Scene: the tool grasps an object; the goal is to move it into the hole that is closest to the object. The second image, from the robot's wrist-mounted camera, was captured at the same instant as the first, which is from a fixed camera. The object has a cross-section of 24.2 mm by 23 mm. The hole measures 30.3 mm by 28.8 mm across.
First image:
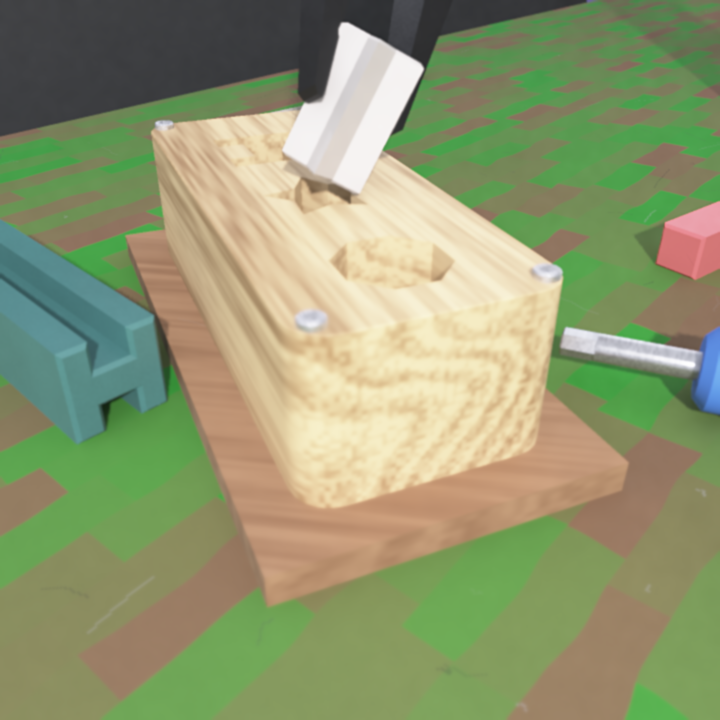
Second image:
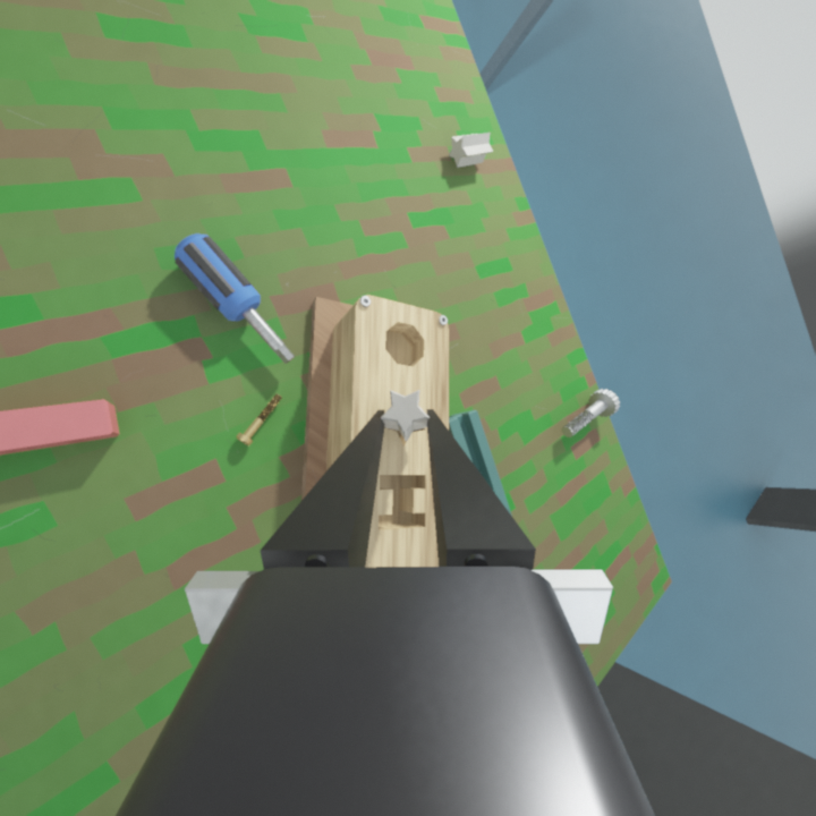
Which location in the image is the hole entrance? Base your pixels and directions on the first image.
(319, 194)
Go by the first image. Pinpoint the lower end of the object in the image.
(322, 173)
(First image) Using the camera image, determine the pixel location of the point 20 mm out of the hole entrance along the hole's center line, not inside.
(317, 121)
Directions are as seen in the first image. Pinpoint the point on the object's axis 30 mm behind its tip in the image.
(372, 71)
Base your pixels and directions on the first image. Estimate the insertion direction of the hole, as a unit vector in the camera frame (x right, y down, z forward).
[0.00, 0.84, 0.54]
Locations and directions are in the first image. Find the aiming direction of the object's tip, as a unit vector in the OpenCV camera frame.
[-0.46, 0.83, 0.32]
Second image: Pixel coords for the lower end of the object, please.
(406, 421)
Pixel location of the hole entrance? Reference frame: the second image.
(404, 420)
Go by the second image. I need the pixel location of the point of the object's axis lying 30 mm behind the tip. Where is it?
(405, 412)
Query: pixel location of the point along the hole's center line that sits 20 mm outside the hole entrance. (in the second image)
(421, 416)
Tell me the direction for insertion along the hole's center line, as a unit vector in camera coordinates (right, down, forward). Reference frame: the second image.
[-0.48, 0.13, 0.87]
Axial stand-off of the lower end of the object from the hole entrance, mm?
5.3 mm
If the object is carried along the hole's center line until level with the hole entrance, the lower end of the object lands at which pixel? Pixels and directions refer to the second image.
(402, 422)
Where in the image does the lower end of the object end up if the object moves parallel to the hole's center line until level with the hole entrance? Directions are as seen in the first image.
(322, 192)
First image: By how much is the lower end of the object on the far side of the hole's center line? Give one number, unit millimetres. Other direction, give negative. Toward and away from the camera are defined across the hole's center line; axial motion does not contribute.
1.6
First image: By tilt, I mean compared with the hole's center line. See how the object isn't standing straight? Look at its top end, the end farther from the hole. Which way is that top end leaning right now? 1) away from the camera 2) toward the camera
1
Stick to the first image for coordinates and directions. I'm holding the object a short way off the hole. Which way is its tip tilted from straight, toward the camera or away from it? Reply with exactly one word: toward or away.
toward
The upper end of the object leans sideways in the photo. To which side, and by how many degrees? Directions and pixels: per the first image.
Right, 28°
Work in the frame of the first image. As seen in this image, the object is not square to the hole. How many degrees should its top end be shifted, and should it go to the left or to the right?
28 degrees, to the left
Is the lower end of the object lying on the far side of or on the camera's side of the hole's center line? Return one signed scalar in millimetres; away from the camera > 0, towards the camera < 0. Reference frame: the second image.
-1.7
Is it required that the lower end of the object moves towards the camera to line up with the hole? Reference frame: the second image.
no
